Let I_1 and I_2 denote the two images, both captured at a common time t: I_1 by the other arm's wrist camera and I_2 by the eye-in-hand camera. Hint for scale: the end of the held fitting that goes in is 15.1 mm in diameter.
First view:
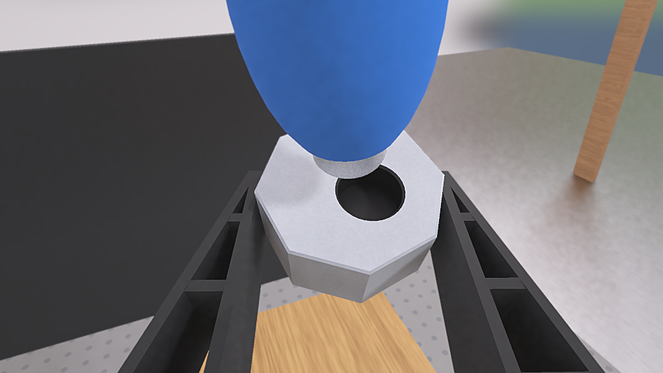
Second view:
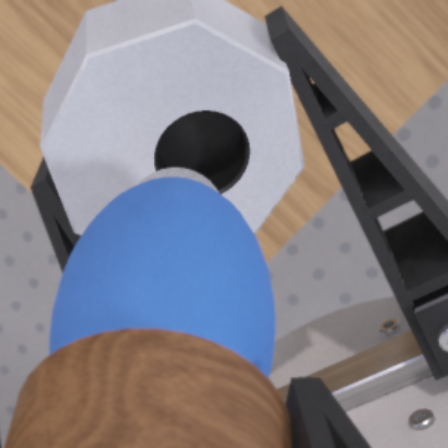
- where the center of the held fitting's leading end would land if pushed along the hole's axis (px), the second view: [170, 169]
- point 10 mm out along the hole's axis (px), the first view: [375, 163]
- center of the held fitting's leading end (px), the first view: [349, 151]
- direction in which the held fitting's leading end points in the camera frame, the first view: [0.07, 0.62, 0.78]

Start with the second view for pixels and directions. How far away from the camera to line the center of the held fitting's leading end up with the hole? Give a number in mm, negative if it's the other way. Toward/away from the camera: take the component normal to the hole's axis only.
-1.1
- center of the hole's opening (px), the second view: [201, 156]

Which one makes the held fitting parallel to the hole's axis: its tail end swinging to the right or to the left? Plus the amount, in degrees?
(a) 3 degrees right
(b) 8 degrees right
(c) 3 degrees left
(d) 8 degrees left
b
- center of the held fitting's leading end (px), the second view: [175, 208]
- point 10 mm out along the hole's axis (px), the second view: [208, 186]

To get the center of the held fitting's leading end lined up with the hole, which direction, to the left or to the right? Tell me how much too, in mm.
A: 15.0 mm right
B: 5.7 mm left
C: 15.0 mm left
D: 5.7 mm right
D

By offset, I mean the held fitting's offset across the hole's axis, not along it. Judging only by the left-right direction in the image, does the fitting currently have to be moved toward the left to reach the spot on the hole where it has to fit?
No
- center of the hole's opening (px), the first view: [370, 190]
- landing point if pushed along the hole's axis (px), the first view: [345, 186]
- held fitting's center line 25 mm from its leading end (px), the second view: [165, 301]
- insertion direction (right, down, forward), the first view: [-0.05, 0.57, 0.82]
